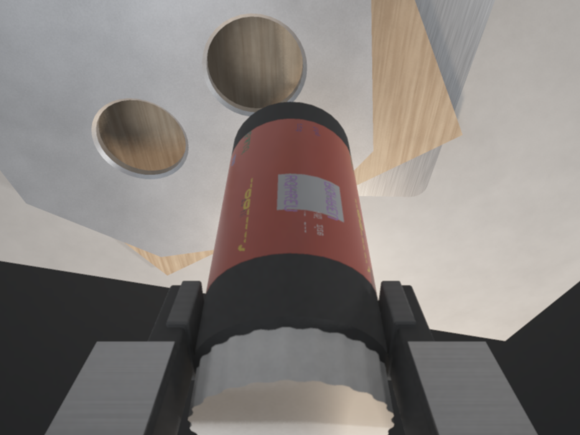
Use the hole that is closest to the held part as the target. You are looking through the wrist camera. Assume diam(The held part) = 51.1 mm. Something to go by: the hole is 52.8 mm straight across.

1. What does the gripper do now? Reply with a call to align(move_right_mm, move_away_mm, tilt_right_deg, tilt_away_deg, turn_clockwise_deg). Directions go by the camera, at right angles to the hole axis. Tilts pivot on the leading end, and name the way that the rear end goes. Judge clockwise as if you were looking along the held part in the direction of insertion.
align(-16.7, -9.3, 3, 0, 0)
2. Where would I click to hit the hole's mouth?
(255, 69)
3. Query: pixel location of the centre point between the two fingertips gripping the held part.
(291, 308)
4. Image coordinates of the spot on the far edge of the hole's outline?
(257, 113)
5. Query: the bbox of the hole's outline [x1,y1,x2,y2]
[205, 18, 303, 113]
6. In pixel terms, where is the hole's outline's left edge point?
(206, 70)
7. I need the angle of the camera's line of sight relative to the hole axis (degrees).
22.8°
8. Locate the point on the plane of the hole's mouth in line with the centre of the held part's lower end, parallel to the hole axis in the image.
(285, 85)
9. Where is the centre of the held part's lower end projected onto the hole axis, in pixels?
(252, 135)
